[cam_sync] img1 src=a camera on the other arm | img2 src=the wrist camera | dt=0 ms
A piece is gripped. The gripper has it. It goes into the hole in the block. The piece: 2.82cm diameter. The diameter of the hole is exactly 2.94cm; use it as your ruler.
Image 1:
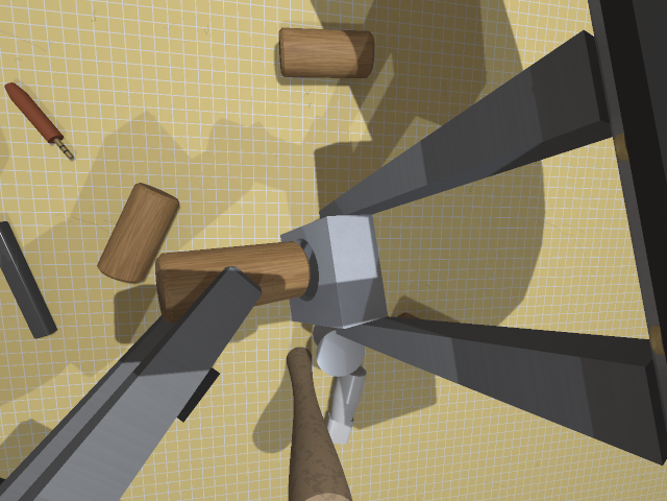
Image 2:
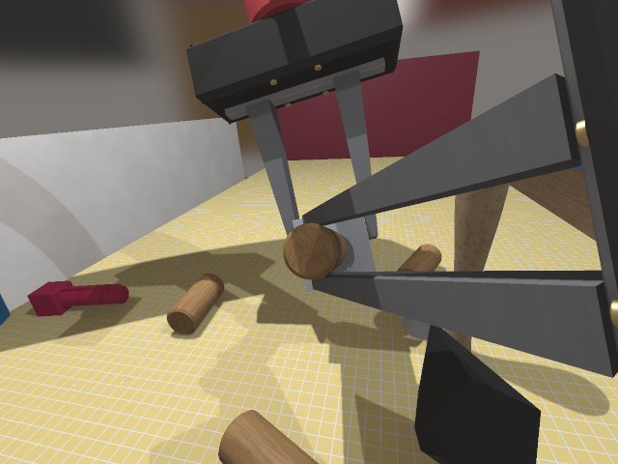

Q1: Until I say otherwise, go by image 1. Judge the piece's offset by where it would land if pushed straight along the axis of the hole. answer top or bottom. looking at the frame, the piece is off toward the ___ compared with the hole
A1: top
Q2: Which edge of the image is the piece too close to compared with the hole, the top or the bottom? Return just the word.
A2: top
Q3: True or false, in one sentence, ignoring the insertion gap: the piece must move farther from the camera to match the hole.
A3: True, it must move farther from the camera.
